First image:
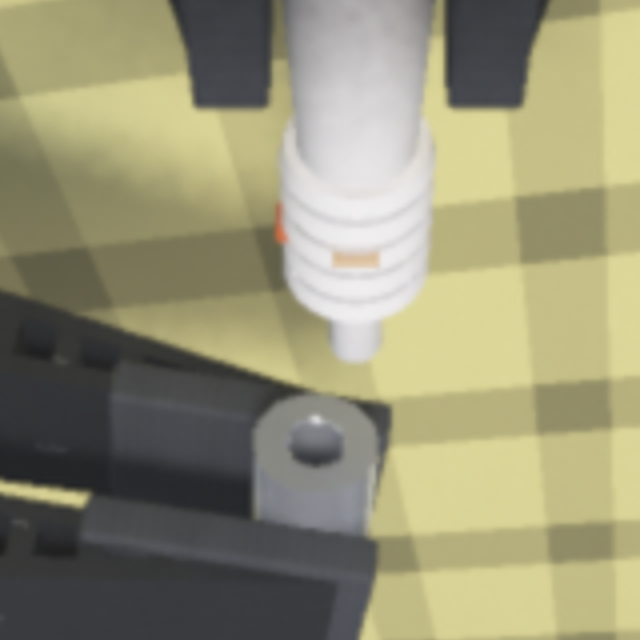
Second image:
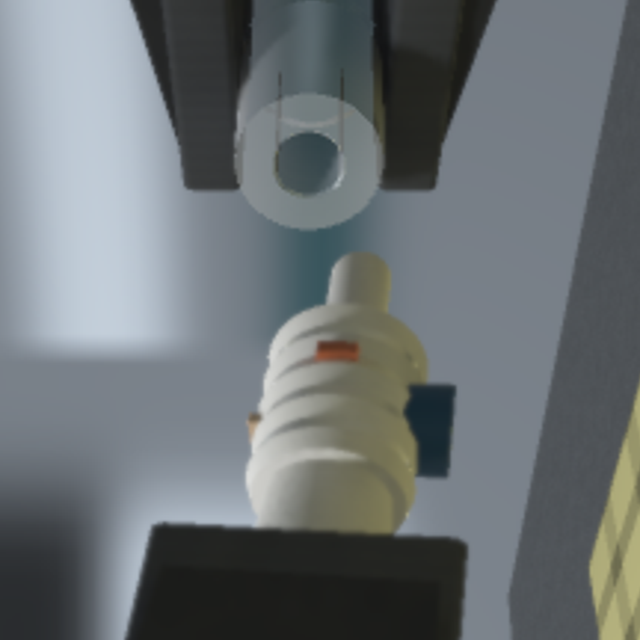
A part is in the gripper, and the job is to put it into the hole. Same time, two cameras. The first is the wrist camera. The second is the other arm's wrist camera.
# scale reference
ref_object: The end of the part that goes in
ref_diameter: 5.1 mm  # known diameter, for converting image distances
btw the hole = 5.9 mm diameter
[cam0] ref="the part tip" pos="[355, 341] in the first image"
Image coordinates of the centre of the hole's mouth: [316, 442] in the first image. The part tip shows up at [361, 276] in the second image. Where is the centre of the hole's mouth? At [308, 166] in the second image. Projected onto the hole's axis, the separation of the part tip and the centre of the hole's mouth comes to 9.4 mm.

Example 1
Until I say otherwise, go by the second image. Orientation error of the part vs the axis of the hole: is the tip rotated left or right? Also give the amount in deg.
right, 6°

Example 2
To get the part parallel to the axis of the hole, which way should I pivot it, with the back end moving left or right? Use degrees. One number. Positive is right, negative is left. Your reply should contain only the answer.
6

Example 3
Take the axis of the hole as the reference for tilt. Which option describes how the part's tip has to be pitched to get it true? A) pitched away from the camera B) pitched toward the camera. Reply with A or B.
B

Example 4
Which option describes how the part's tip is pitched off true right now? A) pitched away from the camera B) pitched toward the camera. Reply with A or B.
A

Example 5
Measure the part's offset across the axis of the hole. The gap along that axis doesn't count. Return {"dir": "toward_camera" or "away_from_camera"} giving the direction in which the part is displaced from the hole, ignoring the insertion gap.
{"dir": "away_from_camera"}

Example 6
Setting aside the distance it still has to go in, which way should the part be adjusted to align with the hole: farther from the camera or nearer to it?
Nearer

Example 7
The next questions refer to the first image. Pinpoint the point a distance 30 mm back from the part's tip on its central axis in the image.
[357, 82]

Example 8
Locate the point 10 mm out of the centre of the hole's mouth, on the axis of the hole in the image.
[319, 371]

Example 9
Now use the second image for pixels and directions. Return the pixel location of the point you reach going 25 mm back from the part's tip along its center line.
[326, 510]

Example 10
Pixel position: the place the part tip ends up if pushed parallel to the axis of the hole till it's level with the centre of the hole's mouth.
[361, 197]

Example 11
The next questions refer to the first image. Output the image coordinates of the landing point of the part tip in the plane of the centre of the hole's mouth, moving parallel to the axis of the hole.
[349, 409]

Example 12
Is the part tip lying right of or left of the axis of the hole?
right

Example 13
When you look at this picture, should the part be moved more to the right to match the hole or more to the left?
left

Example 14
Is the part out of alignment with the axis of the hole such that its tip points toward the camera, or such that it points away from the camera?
away

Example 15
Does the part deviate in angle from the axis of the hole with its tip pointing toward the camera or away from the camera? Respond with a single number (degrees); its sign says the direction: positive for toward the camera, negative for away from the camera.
-6
